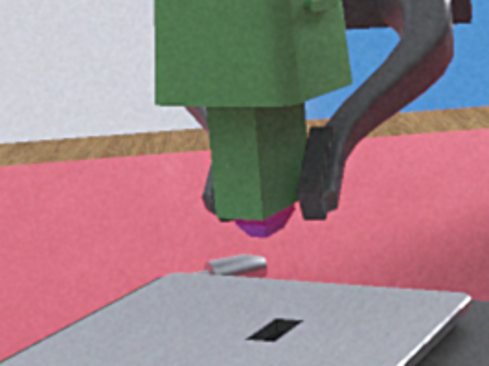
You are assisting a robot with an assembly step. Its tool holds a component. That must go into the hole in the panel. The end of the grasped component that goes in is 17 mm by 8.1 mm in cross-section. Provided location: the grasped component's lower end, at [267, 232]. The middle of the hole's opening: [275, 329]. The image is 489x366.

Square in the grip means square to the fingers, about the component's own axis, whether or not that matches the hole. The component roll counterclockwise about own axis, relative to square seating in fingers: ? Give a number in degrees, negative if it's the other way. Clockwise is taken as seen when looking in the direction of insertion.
-14
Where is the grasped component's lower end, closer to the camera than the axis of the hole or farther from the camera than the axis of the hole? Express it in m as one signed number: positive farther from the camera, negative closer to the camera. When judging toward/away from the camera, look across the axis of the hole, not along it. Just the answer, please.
0.000
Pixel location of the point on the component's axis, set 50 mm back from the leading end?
[250, 20]
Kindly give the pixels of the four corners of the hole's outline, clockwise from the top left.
[244, 339], [275, 317], [304, 320], [274, 342]
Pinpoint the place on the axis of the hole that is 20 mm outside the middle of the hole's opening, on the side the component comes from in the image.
[269, 253]
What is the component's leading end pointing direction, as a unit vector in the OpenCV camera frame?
[0.06, 0.94, 0.35]
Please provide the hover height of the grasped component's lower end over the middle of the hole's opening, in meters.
0.025 m
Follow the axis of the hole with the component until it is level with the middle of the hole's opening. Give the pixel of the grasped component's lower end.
[275, 329]
